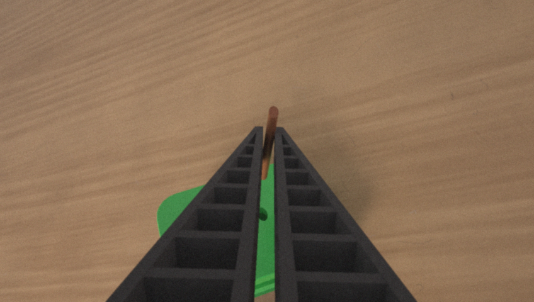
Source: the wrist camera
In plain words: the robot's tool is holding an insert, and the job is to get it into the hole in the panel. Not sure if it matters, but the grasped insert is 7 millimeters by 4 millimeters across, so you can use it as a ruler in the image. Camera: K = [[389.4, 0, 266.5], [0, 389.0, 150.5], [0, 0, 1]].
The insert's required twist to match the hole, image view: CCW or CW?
CCW

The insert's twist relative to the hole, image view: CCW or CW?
CW

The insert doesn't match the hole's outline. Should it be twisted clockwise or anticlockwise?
anticlockwise

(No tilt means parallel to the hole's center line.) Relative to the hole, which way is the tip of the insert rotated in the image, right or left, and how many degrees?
Left, 9 degrees

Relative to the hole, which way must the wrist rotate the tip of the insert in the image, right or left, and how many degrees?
Right, 9 degrees

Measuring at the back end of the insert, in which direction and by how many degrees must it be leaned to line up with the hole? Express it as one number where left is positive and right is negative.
+9°

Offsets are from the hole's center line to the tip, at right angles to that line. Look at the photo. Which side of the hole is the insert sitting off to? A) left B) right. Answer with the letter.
B

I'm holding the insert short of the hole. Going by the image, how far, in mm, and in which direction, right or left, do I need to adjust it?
3 mm, left

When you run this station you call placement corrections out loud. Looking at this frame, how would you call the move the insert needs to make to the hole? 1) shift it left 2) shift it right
1

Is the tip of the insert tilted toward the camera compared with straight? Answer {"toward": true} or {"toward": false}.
{"toward": true}

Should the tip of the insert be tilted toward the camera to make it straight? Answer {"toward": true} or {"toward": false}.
{"toward": false}

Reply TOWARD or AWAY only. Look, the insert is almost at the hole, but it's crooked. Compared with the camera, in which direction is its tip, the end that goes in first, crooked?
TOWARD

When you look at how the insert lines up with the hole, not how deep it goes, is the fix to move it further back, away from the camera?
No
